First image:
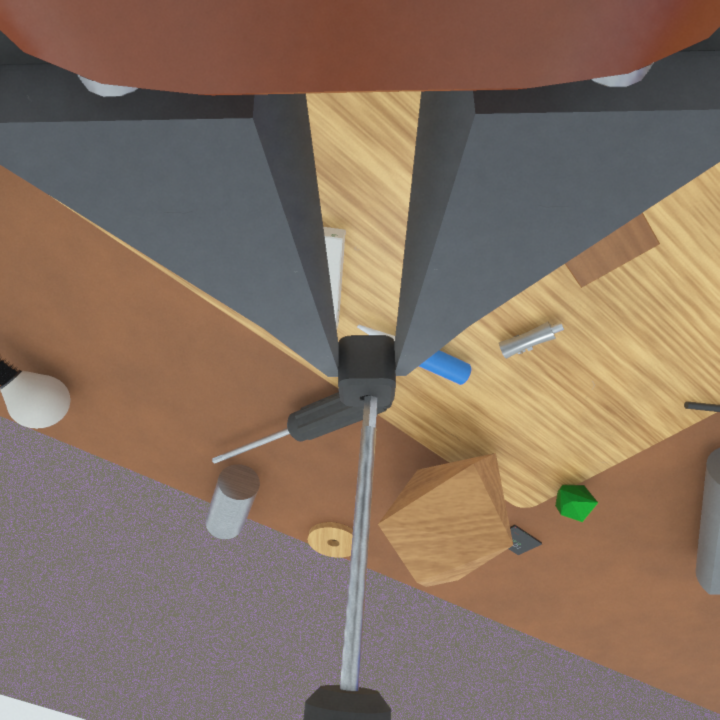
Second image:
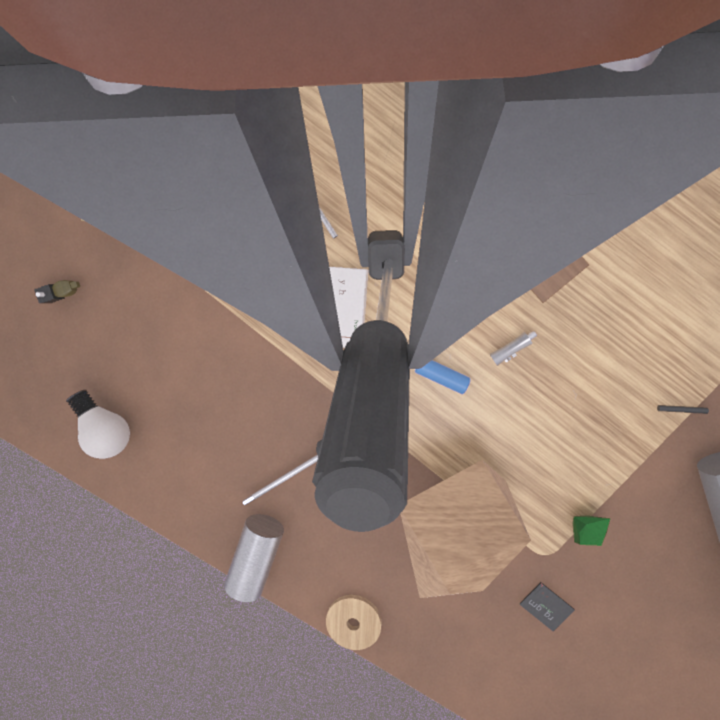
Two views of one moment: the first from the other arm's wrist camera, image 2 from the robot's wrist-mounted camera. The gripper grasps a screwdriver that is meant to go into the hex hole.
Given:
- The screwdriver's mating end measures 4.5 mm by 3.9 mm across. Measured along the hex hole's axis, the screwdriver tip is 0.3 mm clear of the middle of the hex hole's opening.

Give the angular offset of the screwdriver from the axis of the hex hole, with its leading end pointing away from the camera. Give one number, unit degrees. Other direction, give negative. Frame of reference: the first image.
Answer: 1
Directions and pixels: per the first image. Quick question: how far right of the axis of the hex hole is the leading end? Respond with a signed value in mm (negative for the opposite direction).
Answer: 1.2
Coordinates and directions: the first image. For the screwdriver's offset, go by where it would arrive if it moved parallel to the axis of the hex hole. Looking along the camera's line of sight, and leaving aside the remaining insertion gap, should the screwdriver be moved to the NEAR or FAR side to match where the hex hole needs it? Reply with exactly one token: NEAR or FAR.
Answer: FAR
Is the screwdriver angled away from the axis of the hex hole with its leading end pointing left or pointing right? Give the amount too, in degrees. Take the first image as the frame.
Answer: right, 5°
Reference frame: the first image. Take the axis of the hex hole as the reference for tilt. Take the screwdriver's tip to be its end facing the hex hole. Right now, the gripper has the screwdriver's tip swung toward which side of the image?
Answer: Right
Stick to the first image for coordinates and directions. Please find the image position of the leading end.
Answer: (371, 397)
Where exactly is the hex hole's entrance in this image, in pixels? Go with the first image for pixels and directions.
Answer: (367, 398)
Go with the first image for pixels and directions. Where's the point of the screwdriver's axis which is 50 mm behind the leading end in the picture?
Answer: (357, 575)
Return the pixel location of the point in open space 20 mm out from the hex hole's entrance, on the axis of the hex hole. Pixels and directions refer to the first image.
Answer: (367, 462)
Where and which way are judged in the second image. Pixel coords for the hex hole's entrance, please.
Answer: (386, 265)
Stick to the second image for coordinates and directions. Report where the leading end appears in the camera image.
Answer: (389, 262)
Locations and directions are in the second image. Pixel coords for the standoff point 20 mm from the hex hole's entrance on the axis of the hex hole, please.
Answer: (388, 282)
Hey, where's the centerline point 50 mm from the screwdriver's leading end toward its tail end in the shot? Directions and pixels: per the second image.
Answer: (383, 309)
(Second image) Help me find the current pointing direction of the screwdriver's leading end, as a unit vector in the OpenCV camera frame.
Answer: [0.10, -0.52, 0.85]
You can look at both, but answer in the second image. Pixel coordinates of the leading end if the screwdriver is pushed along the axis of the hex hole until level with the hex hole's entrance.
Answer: (389, 262)
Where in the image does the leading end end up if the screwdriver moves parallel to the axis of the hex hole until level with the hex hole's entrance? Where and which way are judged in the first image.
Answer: (371, 396)
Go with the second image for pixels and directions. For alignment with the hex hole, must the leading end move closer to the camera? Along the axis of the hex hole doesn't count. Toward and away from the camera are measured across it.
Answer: no
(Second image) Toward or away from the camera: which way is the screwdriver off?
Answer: Toward the camera
